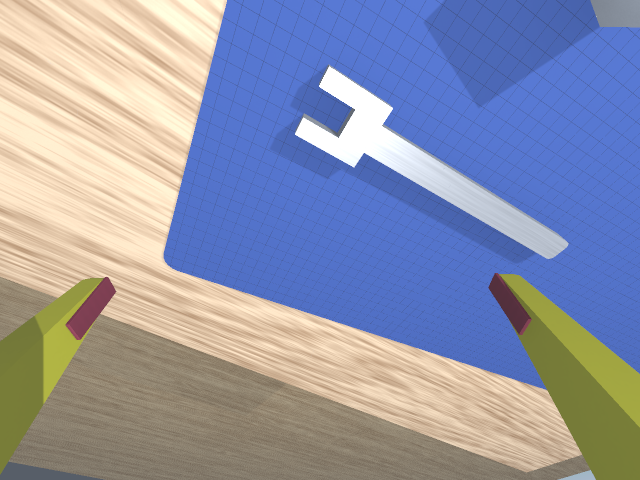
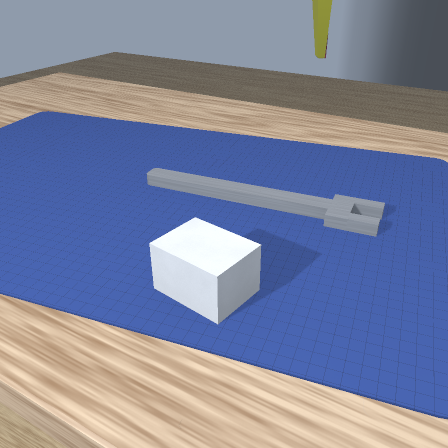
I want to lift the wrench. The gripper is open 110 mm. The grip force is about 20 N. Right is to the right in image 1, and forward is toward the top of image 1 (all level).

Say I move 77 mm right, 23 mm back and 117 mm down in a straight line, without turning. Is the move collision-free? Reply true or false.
true
